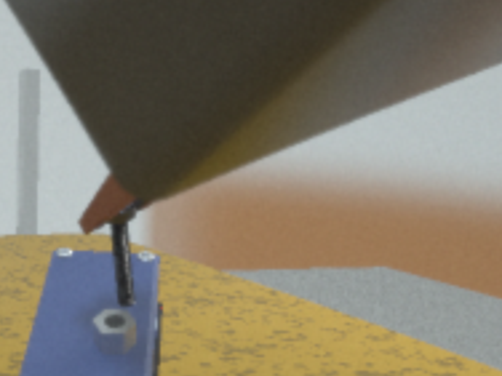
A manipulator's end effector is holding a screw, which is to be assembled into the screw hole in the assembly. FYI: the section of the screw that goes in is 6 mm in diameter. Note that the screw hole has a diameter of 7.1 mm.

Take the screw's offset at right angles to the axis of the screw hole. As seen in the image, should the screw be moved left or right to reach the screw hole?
Left
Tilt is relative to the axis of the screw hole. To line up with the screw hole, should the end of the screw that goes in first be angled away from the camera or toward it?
away
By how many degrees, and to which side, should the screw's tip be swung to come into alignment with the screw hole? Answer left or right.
5 degrees, left
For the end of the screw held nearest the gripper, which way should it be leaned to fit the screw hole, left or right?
right
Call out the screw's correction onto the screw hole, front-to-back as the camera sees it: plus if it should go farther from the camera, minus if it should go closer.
-8.0 mm
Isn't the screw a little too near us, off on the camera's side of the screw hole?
No
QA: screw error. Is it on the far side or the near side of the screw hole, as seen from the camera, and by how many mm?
Far side, 8.0 mm
